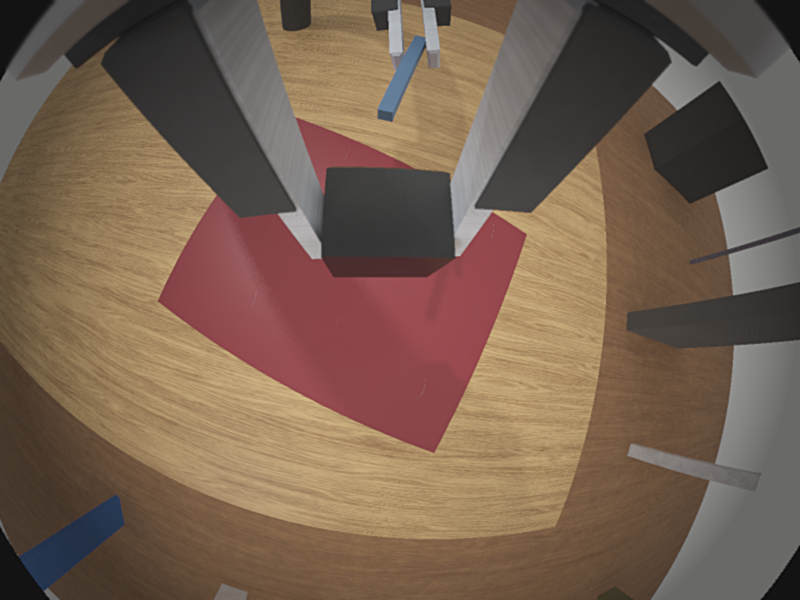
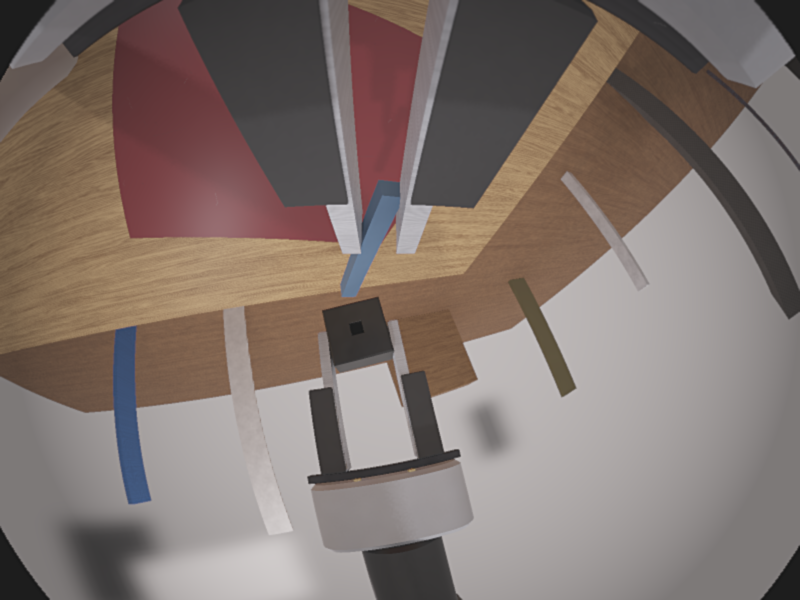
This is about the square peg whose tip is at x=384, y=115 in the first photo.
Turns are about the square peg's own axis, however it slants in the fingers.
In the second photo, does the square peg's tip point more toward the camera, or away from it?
away
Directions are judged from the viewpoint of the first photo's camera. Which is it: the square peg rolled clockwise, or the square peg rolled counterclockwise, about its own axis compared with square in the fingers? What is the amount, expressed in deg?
10 degrees clockwise
